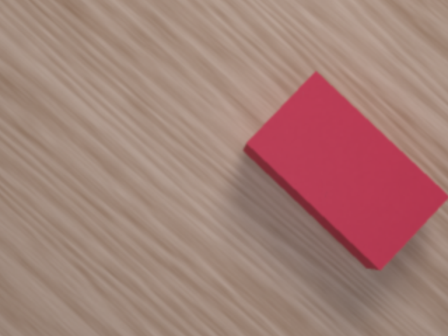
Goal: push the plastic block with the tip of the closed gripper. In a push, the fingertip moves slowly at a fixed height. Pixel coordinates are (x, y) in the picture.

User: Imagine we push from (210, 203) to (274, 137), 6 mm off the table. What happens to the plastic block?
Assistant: It slides, and turns clockwise by about 25° (seen from above).
